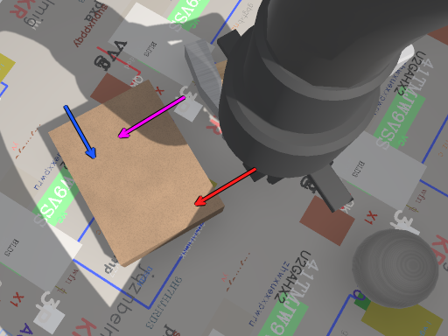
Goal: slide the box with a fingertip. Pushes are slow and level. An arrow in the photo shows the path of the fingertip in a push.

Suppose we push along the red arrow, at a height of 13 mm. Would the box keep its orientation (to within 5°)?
No.
